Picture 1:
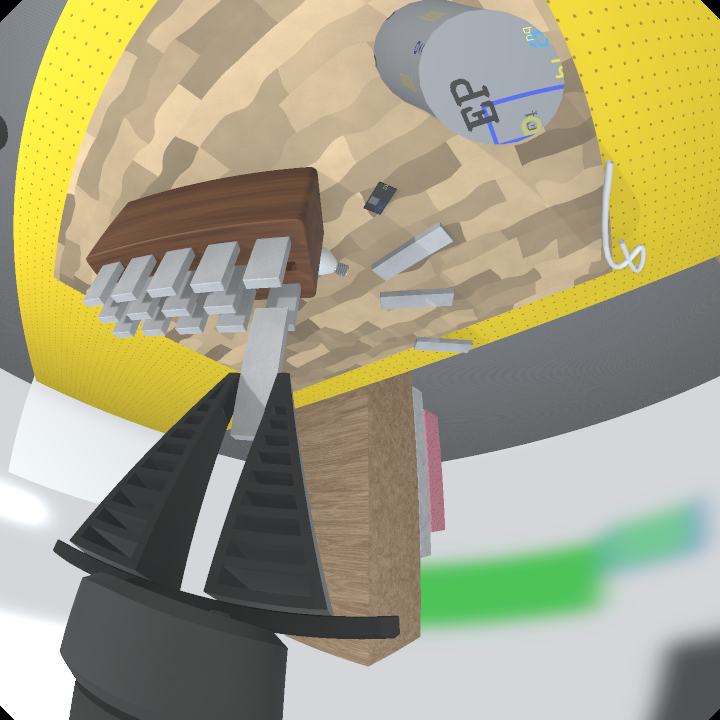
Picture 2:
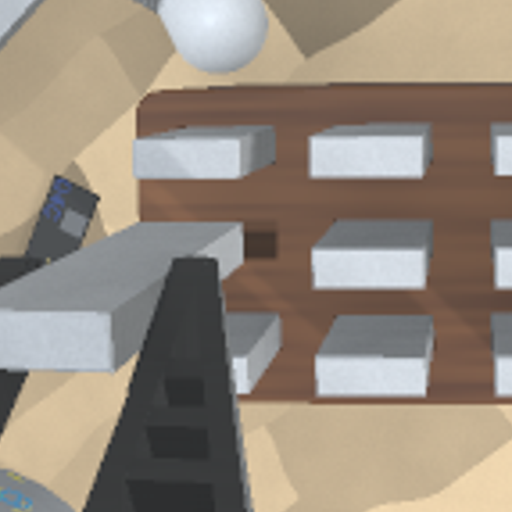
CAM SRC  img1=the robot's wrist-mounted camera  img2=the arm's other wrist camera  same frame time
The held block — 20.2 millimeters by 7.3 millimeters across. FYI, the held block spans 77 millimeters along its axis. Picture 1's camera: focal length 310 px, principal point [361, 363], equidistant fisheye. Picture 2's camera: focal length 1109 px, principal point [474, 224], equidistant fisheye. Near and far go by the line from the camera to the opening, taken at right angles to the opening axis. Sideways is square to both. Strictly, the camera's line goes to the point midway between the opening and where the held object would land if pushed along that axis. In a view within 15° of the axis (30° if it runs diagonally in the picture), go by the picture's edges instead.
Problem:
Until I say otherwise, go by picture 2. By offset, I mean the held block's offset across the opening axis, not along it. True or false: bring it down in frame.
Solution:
True

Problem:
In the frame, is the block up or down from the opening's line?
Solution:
It's up from the line in the frame.

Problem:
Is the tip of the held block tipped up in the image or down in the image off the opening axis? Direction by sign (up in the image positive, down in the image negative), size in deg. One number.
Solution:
0

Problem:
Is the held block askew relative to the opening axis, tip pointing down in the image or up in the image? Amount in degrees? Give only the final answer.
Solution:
0°

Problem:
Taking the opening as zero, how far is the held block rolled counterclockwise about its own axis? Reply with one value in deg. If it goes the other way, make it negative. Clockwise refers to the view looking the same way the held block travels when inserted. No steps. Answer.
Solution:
0
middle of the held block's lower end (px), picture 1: [272, 310]
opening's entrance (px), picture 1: [280, 266]
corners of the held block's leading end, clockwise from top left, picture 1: [256, 308], [287, 307], [289, 313], [258, 314]
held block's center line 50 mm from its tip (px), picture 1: [258, 388]
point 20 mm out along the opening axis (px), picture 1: [274, 289]
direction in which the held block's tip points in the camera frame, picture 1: [0.00, -0.87, 0.49]
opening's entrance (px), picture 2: [229, 240]
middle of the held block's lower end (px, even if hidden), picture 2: [190, 242]
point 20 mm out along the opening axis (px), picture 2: [207, 255]
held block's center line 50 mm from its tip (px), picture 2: [102, 296]
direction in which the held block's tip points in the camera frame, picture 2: [0.00, -0.14, 0.99]
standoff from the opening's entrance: 33 mm
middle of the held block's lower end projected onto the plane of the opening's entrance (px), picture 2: [228, 218]
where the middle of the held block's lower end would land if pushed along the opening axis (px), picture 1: [281, 272]

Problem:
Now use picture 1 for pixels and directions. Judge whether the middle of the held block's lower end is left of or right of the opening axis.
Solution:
right
